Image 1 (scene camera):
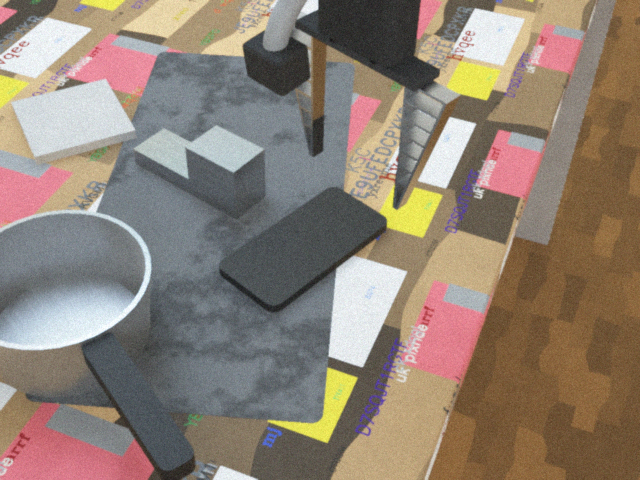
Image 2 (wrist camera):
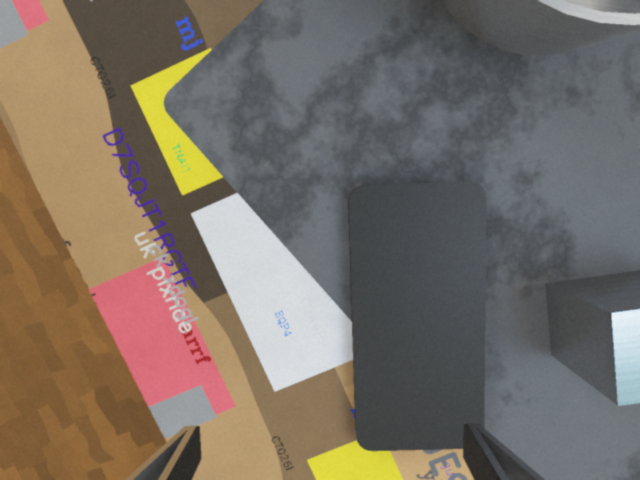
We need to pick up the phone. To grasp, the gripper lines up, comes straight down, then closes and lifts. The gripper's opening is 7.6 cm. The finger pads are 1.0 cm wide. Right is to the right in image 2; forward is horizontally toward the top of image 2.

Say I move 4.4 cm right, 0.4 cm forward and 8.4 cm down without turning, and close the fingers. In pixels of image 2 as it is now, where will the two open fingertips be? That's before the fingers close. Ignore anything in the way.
(342, 331) and (499, 329)

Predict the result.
The fingers miss it, and close on air.

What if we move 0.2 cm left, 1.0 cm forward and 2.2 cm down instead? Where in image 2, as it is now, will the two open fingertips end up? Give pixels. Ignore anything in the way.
(212, 375) and (437, 373)

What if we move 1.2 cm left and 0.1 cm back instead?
(158, 444) and (419, 442)

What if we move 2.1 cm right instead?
(272, 442) and (535, 440)
